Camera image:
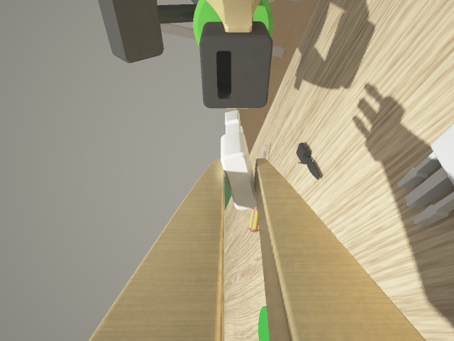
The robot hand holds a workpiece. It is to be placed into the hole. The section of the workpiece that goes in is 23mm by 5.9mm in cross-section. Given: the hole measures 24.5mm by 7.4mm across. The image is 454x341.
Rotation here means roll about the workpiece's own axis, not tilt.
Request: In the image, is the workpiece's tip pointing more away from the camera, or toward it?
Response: Away
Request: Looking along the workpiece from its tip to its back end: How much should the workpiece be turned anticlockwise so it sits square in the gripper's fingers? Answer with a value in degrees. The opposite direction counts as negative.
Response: 13
